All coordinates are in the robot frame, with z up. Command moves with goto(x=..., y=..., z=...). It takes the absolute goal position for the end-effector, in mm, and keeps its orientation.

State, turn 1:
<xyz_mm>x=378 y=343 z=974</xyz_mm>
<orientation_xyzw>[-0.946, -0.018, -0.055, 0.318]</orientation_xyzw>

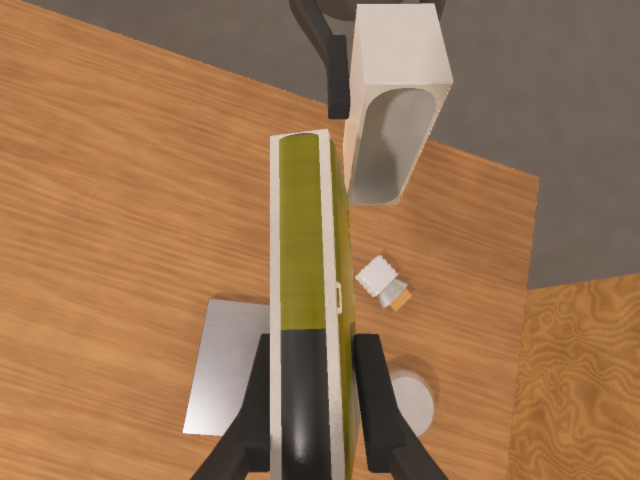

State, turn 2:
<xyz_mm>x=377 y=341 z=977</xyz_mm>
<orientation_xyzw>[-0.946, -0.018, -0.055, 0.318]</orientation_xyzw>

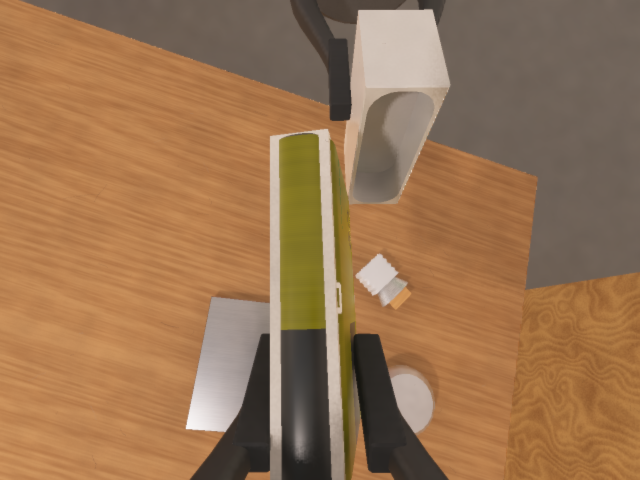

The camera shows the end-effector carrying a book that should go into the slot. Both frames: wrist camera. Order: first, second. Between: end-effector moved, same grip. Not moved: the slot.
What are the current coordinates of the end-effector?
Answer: x=377 y=341 z=977
